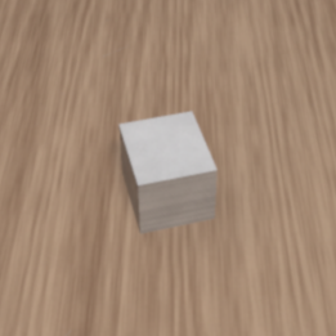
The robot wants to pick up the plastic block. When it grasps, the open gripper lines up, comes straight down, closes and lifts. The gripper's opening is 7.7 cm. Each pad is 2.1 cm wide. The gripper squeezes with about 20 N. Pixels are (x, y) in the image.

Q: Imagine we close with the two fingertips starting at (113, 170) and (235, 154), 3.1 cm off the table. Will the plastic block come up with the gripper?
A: Yes.
